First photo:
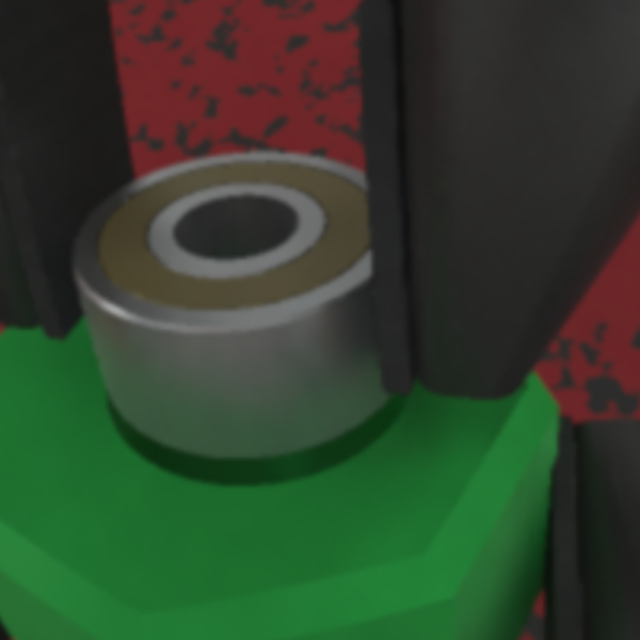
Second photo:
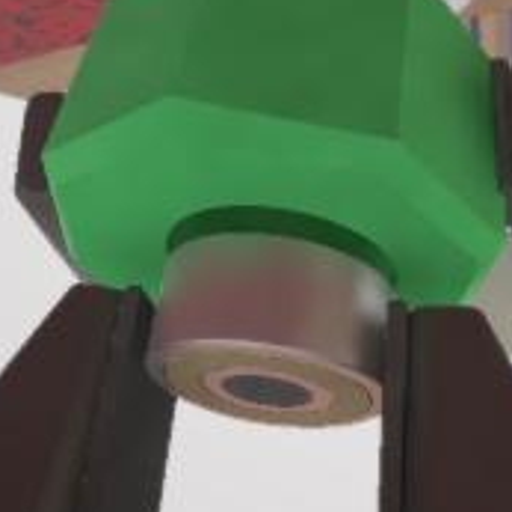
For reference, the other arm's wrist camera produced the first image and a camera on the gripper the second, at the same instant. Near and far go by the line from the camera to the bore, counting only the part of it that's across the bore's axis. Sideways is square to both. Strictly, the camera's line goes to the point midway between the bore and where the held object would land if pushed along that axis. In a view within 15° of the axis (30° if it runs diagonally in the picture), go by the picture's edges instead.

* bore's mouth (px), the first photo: (258, 371)
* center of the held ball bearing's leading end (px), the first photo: (255, 346)
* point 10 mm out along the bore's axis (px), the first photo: (241, 273)
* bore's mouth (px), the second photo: (280, 270)
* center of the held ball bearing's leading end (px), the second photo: (279, 293)
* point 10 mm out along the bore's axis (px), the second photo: (269, 352)
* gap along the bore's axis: 3 mm
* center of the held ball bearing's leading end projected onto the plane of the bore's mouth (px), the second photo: (282, 270)
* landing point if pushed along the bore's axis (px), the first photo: (260, 372)
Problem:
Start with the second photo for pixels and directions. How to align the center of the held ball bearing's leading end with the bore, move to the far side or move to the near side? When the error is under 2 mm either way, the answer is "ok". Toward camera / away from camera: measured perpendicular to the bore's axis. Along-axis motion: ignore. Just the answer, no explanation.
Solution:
ok
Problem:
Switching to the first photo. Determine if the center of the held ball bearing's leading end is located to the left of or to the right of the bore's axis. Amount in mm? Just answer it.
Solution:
0 mm
